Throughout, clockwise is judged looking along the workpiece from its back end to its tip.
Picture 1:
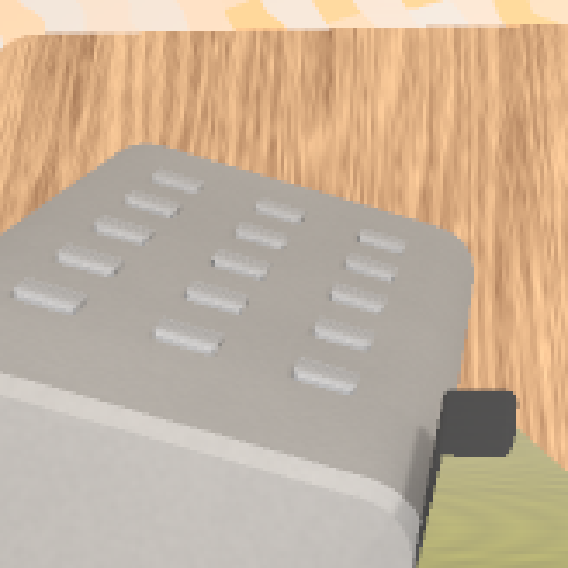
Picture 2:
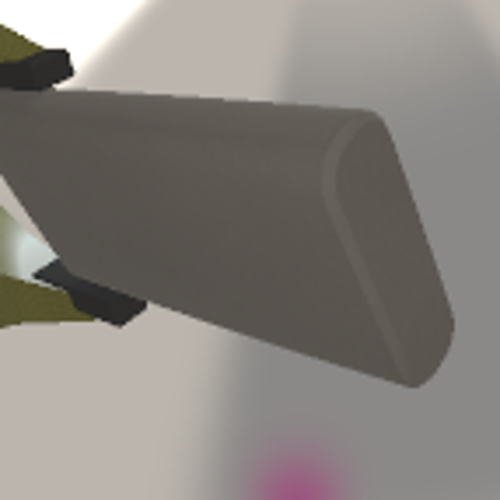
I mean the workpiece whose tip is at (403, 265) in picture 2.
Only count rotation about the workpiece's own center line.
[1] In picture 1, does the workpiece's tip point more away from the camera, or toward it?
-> Away

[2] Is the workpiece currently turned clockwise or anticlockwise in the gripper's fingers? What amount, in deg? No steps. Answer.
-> Clockwise, 15 degrees

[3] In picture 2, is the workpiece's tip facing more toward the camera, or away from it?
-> Toward
